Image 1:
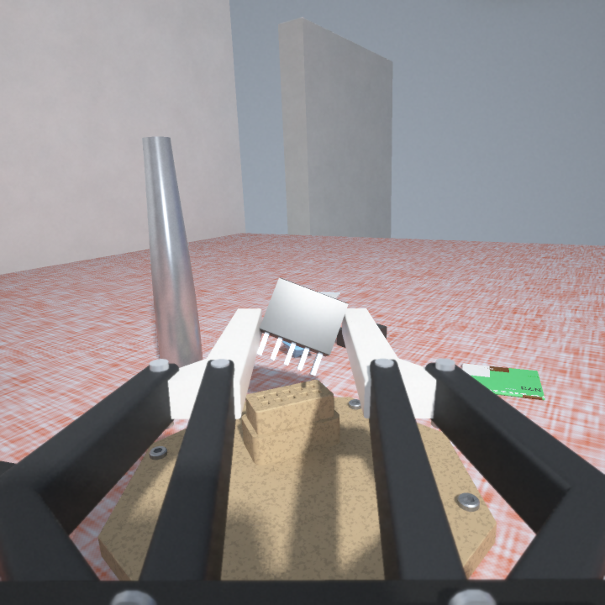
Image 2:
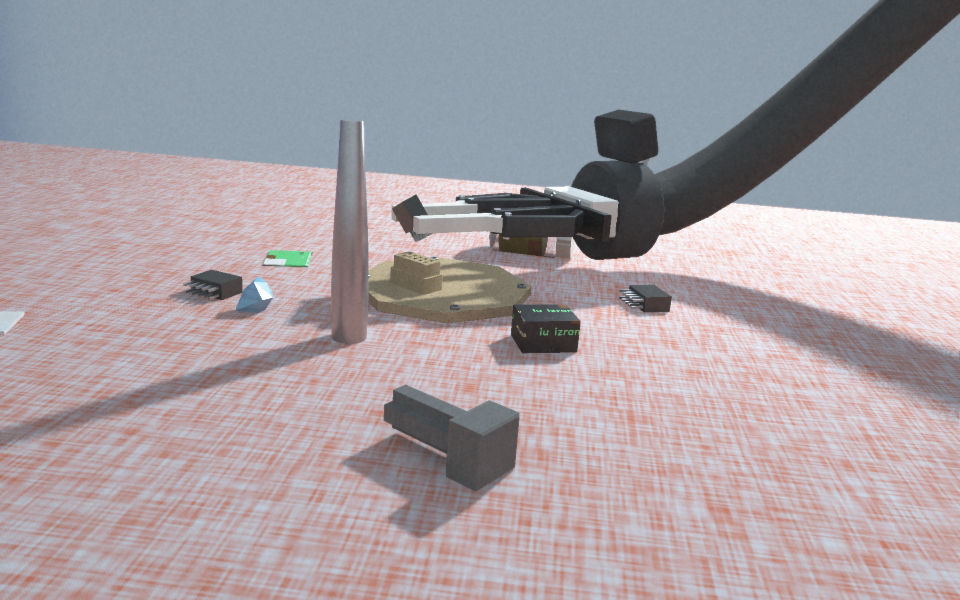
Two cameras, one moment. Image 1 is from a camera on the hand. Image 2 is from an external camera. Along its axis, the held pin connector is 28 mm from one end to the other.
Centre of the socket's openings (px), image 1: [289, 394]
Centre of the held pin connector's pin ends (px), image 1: [285, 364]
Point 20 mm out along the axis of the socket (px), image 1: [286, 343]
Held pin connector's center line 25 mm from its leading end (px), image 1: [309, 300]
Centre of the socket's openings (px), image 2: [417, 257]
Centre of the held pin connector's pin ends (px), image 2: [424, 238]
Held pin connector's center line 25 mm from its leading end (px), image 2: [405, 205]
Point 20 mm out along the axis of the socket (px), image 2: [418, 229]
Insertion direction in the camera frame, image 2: [-0.07, 0.94, 0.32]
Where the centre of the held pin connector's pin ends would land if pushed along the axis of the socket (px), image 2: [423, 257]
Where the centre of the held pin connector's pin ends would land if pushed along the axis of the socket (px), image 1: [287, 399]
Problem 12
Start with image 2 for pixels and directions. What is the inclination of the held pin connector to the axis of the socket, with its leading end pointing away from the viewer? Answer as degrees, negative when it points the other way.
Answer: -13
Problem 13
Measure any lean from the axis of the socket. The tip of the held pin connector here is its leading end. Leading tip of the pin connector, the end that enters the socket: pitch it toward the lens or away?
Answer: Away
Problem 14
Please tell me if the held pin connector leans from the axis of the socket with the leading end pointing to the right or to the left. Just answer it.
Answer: Right
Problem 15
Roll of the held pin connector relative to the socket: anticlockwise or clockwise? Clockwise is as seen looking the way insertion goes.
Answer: Clockwise
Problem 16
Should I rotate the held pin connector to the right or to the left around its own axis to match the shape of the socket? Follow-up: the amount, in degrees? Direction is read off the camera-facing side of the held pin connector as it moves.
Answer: Right, 23°
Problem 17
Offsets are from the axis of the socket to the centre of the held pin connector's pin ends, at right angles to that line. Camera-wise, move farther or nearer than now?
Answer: Nearer
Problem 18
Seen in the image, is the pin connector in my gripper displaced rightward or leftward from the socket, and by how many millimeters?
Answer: Rightward, 4.1 mm
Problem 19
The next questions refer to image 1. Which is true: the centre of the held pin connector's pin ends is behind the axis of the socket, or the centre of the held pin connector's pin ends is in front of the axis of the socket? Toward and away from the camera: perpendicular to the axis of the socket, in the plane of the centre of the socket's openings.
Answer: In front
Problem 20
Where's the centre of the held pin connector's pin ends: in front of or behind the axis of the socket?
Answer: In front
